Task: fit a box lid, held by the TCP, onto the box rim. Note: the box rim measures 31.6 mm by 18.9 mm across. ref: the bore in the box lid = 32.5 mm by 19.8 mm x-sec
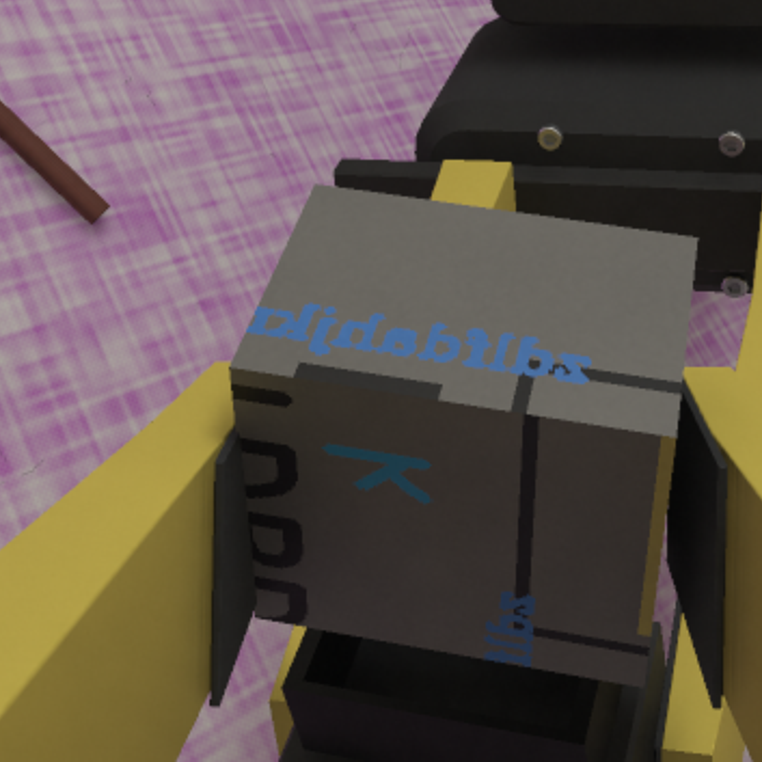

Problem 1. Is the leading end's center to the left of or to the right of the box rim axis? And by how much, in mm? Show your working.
Leading end at [472, 546], box rim at [456, 629]
Gap along the axis ≈ 13.2 mm
Pushed straight on, it lands at [491, 627]
Its miss has a component of 34.1 px to the right
Scale that way ≈ 9.83 px/mm
Offset = 34.1 / 9.83 = 3.5 mm
=> 3.5 mm right
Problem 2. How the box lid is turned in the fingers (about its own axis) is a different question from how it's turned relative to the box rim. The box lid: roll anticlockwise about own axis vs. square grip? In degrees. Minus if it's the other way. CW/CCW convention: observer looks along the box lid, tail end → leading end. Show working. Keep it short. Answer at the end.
Across its leading end, its midline runs from [294, 515] to [656, 577]
Square in the fingers, that would run from [287, 544] to [656, 547]
So it's rolled about 11° clockwise
=> -11
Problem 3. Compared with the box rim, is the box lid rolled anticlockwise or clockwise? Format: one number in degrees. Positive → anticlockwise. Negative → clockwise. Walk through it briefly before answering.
Across its leading end, its midline runs from [294, 515] to [656, 577]
Matched to the box rim, that would run from [300, 502] to [654, 591]
So it's rolled about 5° anticlockwise
=> +5
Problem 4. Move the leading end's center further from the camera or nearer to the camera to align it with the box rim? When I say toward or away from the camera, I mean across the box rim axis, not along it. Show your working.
Leading end at [472, 546], box rim at [456, 629]
Gap along the axis ≈ 13.2 mm
Pushed straight on, it lands at [491, 627]
Its miss has a component of 8.9 px nearer to the camera
Scale that way ≈ 8.63 px/mm
Offset = 8.9 / 8.63 = 1.0 mm
=> Further
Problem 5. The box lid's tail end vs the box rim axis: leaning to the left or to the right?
Right
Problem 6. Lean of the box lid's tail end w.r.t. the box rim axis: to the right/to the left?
Right
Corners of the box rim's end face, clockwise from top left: [347, 530], [624, 572], [584, 745], [281, 688]
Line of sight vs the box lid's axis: 37 degrees
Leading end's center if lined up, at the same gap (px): [436, 547]
